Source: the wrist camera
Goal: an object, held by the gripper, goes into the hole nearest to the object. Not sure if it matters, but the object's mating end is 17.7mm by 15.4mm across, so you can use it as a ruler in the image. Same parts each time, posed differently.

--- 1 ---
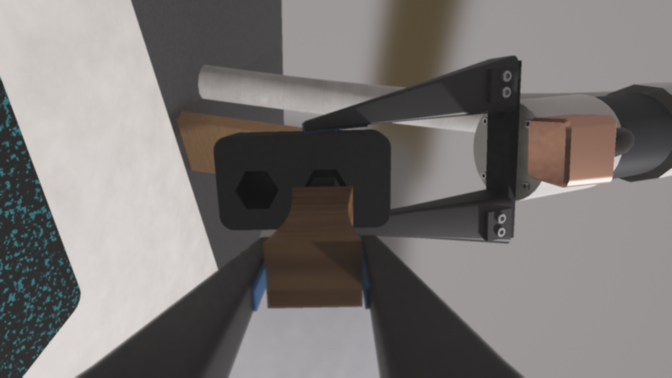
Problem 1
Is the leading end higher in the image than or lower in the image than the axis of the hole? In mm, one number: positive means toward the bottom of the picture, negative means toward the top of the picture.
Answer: 0

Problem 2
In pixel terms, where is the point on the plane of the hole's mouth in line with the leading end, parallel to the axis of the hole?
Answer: (325, 188)

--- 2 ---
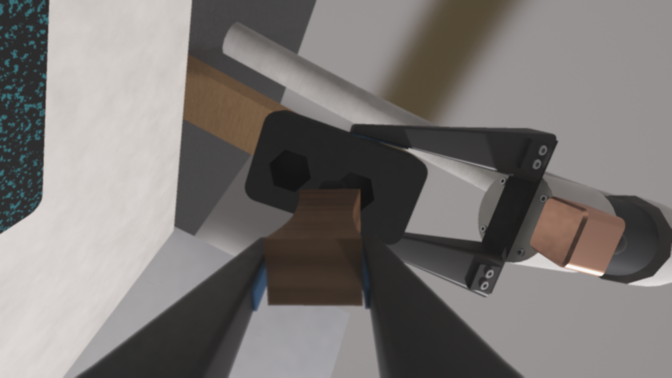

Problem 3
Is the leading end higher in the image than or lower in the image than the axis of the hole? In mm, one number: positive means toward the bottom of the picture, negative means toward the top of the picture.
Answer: -2

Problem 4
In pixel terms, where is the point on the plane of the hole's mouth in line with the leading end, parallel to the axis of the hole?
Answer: (334, 189)

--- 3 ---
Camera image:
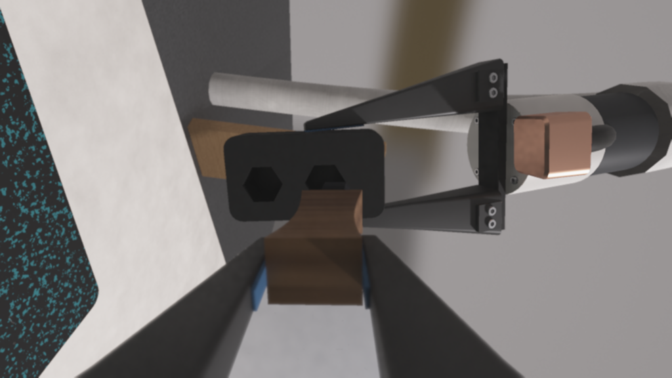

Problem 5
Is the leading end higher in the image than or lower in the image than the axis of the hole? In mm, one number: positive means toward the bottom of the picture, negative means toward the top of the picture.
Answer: 2

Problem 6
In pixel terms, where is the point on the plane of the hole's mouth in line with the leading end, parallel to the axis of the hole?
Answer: (337, 185)

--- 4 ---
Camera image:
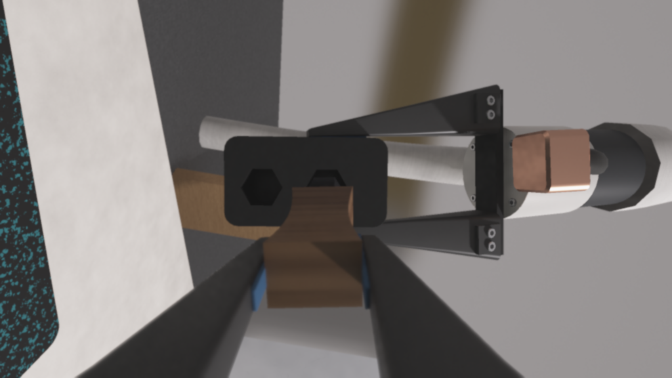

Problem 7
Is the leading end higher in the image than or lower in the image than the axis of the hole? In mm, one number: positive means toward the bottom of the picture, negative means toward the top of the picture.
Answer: 2

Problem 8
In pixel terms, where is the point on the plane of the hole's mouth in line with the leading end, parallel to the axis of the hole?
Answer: (325, 191)

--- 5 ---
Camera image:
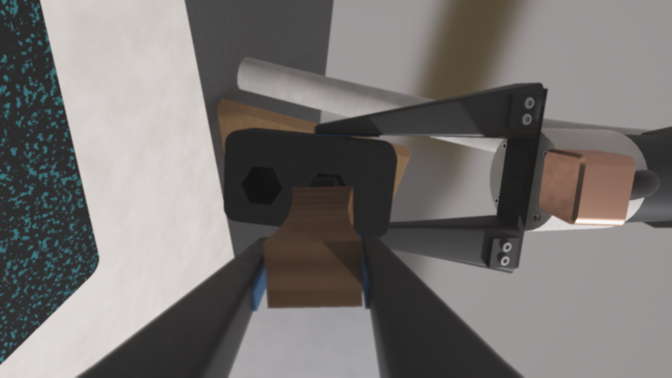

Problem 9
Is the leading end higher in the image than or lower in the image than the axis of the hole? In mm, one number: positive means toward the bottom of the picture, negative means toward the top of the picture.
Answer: -2

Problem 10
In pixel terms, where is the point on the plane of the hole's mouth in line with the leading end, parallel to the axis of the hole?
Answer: (328, 188)

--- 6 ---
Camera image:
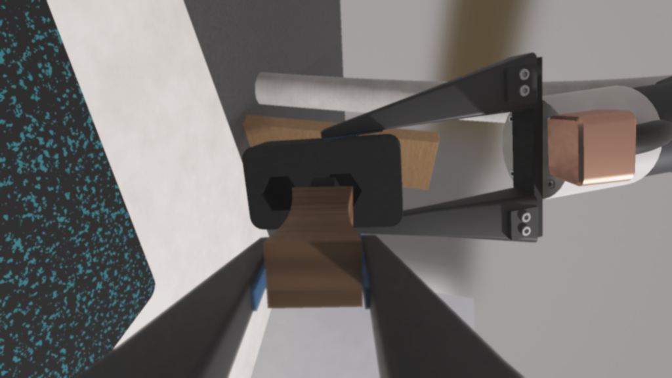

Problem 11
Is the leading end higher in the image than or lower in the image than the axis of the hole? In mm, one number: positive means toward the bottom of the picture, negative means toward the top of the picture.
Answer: -5

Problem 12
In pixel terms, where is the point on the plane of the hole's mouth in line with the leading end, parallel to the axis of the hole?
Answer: (334, 181)
